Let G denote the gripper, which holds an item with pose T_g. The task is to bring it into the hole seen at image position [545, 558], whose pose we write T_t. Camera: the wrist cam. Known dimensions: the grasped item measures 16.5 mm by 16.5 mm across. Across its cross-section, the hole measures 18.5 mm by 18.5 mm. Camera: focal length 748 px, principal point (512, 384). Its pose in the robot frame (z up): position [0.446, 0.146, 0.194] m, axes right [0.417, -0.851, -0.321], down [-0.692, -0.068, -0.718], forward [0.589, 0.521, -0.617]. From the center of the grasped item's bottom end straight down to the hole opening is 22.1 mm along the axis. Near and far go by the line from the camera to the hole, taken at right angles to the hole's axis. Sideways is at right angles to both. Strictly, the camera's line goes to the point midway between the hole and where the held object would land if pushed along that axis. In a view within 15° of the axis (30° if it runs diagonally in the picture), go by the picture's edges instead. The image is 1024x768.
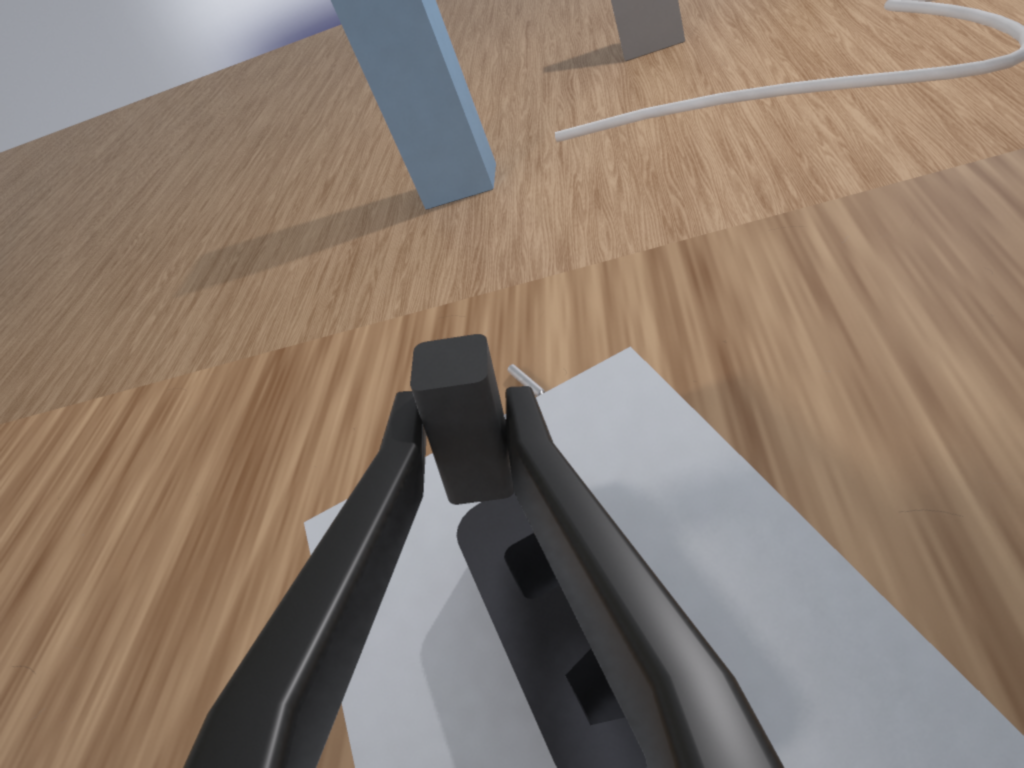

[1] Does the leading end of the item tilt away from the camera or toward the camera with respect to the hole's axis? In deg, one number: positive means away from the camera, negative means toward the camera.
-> 4
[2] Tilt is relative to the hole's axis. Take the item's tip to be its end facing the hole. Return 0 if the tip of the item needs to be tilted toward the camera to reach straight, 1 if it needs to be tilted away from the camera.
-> 0
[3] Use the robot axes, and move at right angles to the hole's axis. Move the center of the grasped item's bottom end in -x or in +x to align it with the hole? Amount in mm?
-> 6 mm -x
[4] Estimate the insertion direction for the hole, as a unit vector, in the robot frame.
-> [0.00, 0.00, -1.00]
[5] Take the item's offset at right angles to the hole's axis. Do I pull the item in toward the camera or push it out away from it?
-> Pull it in toward the camera, 14 mm.
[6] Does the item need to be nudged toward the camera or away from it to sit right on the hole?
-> Toward it
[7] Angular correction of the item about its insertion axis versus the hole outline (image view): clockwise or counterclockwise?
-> counterclockwise
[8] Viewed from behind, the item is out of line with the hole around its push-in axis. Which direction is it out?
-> Clockwise
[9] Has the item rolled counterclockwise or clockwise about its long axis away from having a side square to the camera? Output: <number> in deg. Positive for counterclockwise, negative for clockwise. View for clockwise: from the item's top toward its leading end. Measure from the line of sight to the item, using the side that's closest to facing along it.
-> -11
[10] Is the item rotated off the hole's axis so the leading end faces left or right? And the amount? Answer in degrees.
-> 9 deg left
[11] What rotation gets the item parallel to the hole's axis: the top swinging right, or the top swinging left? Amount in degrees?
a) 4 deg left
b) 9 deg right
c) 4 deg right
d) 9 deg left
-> d
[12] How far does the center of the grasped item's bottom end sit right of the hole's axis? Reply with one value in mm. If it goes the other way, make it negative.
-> -4
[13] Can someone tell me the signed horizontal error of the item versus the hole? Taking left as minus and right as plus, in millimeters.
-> -4 mm
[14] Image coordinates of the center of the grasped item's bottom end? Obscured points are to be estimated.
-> (481, 475)
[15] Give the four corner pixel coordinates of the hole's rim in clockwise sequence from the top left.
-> (500, 551), (562, 516), (593, 566), (526, 604)
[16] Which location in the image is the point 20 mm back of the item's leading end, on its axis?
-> (465, 418)
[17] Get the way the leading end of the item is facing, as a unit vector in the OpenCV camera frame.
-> [0.16, 0.74, 0.65]
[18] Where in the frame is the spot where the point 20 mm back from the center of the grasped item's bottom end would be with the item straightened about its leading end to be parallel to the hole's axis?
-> (451, 420)
